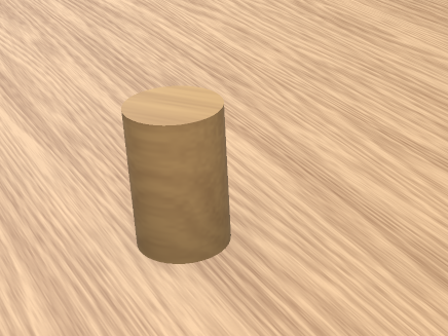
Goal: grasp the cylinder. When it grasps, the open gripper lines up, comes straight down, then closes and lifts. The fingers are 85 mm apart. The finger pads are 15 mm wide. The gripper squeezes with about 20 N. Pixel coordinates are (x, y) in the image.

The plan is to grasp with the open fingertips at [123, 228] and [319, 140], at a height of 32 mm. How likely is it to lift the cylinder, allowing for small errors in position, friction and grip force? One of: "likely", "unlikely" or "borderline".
unlikely
